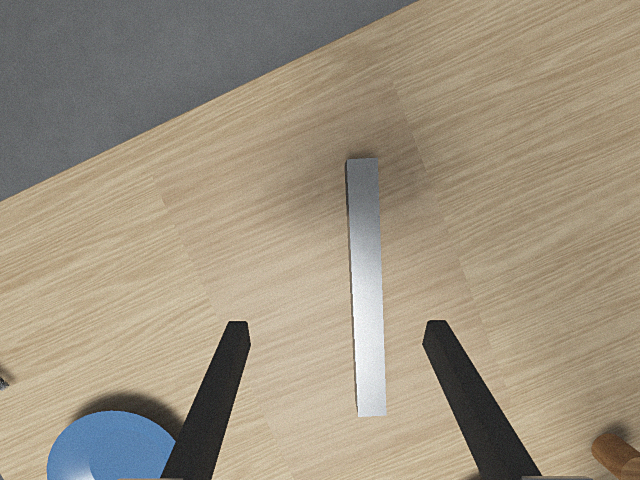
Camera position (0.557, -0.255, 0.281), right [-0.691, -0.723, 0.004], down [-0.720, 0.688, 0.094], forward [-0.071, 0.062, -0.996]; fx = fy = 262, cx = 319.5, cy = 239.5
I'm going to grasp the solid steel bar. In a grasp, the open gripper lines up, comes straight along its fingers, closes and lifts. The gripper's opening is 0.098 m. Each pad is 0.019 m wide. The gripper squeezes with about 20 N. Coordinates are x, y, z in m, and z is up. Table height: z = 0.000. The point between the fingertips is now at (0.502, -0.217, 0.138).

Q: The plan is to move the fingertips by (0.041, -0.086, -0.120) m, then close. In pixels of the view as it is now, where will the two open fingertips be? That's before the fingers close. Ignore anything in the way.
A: (313, 191) and (412, 191)

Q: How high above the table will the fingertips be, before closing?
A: 0.018 m

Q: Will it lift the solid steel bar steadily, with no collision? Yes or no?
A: No

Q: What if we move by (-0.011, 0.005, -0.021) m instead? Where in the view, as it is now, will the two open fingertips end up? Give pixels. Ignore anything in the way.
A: (265, 334) and (416, 334)

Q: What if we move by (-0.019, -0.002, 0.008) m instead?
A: (274, 360) and (456, 359)

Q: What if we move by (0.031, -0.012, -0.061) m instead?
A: (252, 259) and (377, 259)

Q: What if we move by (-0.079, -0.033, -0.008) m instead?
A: (383, 381) and (544, 380)
